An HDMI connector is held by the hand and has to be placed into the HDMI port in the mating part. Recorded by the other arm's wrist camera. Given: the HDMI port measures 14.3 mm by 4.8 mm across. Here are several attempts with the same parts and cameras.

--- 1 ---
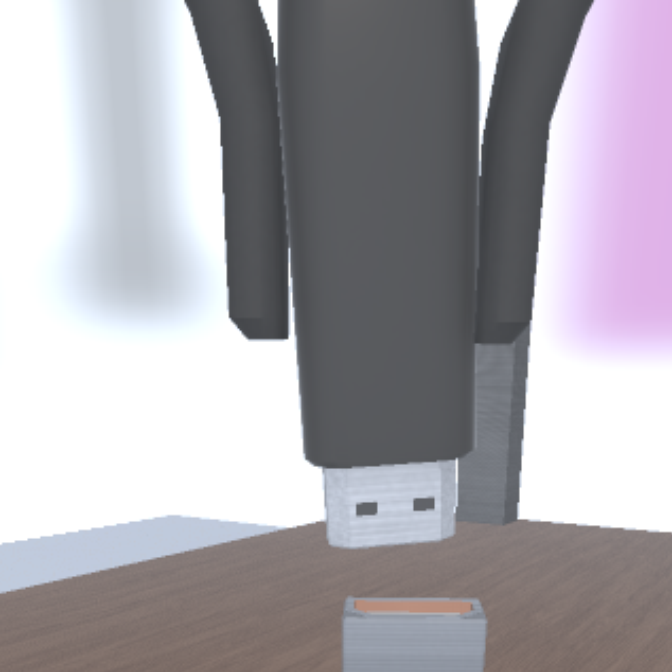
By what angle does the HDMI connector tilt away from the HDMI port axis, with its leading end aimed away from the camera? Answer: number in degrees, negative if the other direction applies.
0
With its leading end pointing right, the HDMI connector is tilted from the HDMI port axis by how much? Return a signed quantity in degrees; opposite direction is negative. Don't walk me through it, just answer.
3
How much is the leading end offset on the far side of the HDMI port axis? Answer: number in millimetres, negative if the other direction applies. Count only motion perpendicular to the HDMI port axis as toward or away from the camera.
-4.4
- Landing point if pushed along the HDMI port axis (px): (390, 621)

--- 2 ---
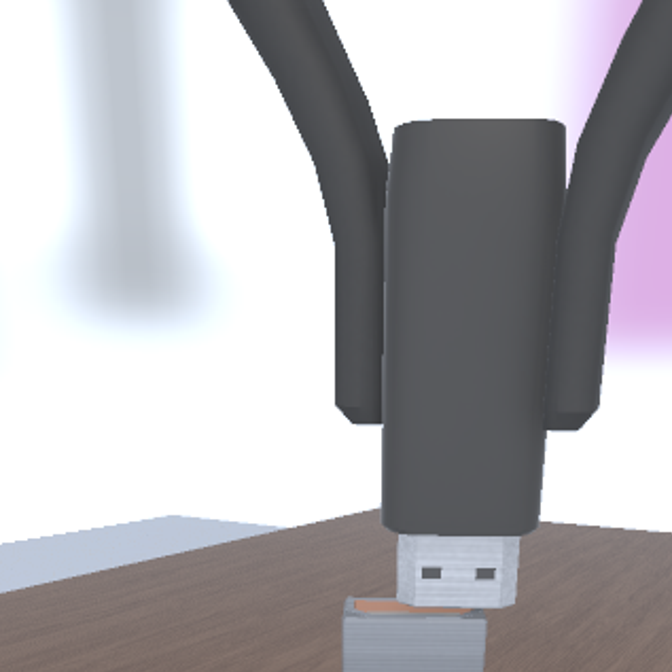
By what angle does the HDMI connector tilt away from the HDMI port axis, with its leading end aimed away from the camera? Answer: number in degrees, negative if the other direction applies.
-4
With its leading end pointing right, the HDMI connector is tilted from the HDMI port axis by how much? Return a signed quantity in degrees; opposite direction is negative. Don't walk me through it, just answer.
0
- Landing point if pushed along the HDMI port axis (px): (455, 608)

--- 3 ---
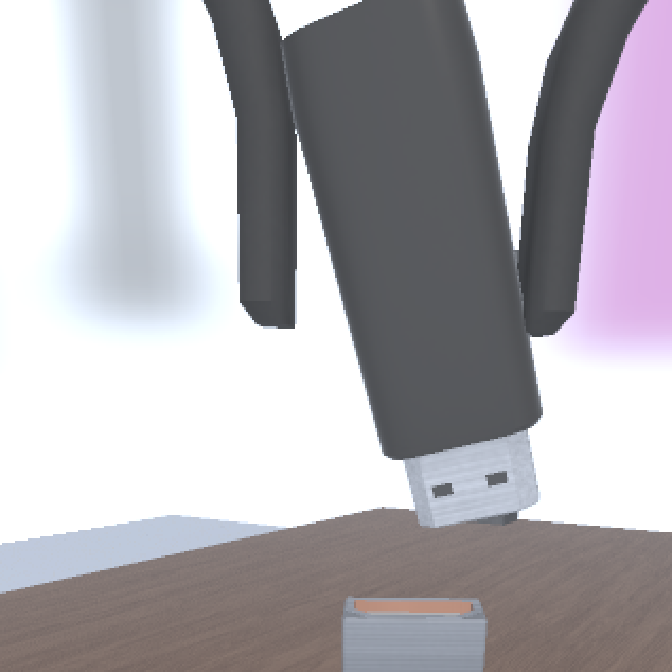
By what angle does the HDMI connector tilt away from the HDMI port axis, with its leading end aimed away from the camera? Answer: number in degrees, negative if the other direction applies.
3
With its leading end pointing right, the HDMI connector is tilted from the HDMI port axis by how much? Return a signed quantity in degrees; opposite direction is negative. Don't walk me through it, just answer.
16
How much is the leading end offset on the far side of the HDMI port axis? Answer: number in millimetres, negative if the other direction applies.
2.3
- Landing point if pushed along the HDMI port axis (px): (473, 603)
